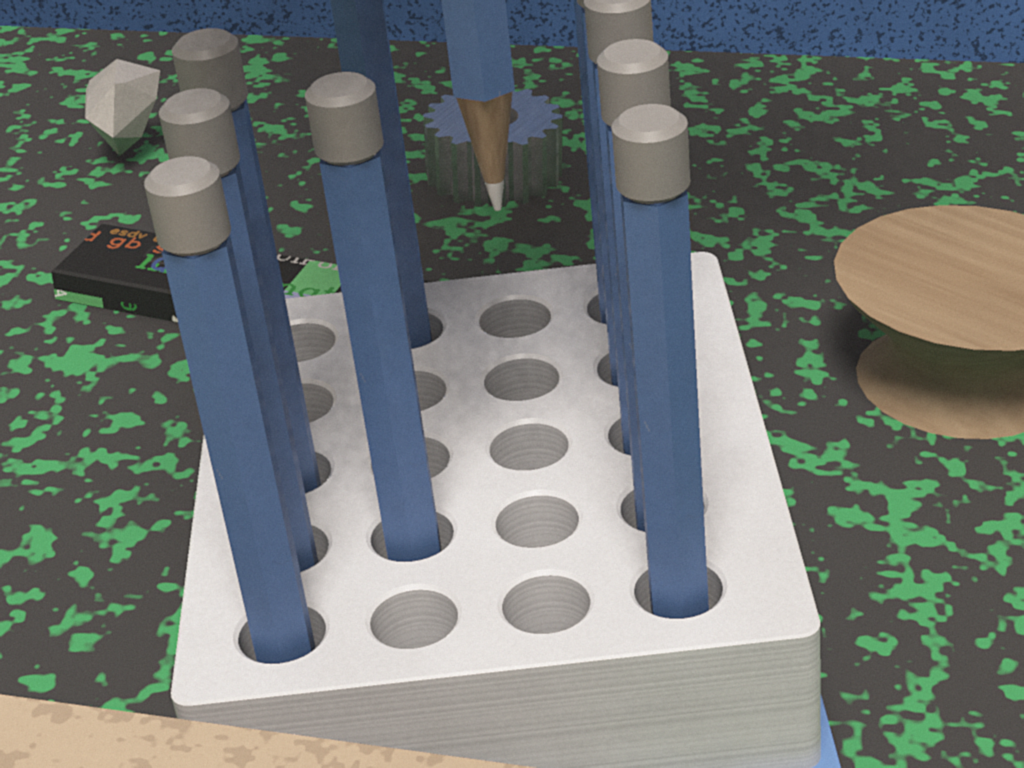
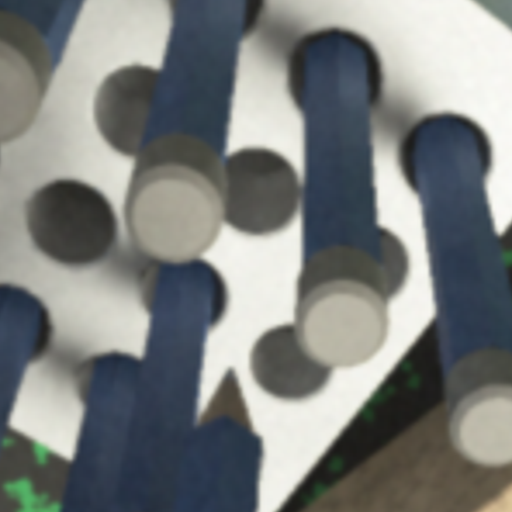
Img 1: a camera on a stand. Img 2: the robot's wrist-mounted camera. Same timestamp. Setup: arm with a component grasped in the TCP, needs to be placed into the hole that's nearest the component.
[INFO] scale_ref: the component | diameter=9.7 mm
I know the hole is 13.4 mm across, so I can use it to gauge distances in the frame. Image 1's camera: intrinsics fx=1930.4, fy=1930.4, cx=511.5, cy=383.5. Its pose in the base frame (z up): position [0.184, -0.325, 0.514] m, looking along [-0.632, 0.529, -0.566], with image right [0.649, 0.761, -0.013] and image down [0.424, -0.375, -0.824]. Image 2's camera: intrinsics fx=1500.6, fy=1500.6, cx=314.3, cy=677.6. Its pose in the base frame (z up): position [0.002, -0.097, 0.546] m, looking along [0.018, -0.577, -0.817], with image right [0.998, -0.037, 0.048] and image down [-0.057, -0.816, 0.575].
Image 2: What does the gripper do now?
It's lined up and straight, so guide it straight in.
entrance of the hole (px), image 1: (536,518)
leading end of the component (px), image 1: (497,208)
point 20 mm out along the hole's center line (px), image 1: (525,416)
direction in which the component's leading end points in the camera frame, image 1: [0.10, 0.82, 0.57]
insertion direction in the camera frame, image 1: [0.10, 0.82, 0.57]
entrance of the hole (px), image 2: (255,193)
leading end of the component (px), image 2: (231,369)
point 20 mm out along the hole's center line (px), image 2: (251,248)
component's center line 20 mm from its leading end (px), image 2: (222,456)
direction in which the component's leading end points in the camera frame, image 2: [0.00, -0.63, 0.78]
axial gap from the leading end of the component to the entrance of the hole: 5.61 cm
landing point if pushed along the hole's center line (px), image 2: (247,191)
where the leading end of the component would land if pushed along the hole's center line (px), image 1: (532,514)
